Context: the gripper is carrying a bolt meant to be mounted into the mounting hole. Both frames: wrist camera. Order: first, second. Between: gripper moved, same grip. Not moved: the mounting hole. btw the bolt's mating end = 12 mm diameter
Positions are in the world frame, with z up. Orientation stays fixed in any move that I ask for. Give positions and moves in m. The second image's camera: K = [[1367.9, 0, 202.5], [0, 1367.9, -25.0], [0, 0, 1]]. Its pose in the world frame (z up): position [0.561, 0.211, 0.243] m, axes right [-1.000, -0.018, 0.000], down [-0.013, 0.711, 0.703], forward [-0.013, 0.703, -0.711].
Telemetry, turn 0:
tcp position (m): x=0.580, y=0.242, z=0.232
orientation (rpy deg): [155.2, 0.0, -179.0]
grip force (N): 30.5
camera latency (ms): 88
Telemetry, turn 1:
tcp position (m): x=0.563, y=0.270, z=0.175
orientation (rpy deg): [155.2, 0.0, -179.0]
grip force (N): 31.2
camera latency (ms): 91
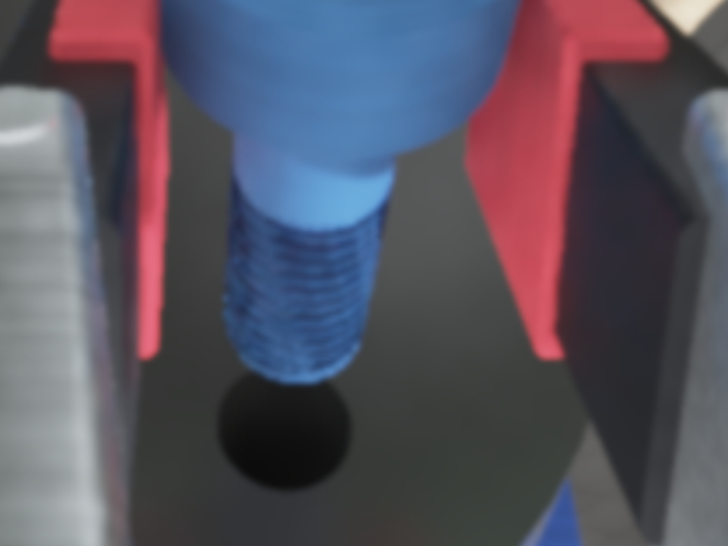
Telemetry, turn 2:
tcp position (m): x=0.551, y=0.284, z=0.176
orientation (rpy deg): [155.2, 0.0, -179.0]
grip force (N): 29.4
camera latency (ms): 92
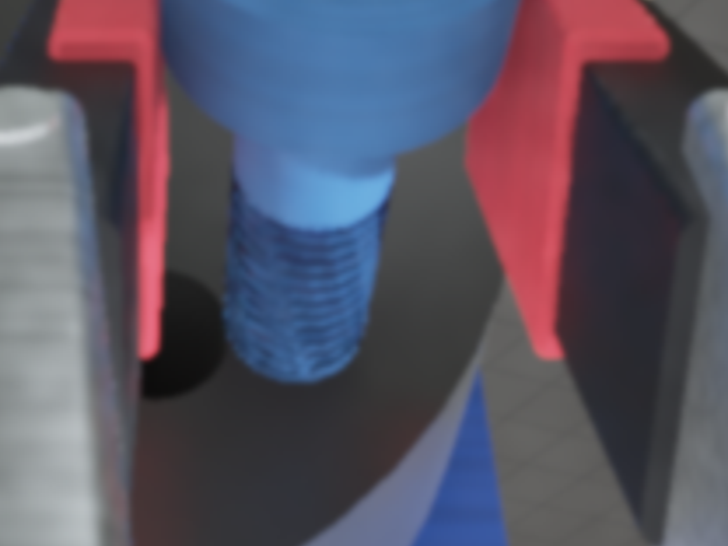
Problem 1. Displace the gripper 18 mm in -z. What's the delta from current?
x=0.000, y=0.000, z=-0.018
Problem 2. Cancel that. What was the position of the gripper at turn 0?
x=0.580, y=0.242, z=0.232
